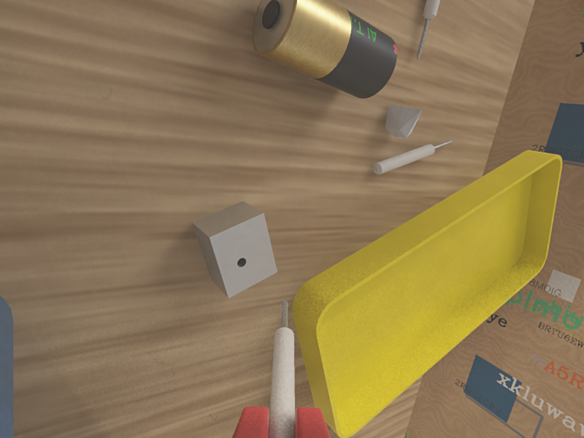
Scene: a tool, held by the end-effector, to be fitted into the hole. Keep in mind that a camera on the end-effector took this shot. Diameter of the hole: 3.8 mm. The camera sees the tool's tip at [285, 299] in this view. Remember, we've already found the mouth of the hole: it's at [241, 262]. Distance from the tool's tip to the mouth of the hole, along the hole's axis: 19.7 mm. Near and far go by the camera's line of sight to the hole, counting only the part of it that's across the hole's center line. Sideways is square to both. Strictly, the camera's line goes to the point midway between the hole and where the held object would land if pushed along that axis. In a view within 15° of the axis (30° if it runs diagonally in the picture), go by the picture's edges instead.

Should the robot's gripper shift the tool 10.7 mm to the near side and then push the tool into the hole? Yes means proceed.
No. Swing the tool's rear end 25° toward the top of the picture and 24° to the far side, pivoting on its leading end. Then make that move, and slide it straight in.
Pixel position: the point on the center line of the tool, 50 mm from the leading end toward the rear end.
[282, 415]
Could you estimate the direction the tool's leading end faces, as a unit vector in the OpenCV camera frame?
[-0.01, -0.36, 0.93]
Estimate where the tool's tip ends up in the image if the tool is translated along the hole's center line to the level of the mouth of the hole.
[258, 276]
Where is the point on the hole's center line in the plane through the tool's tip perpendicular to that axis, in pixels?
[268, 284]
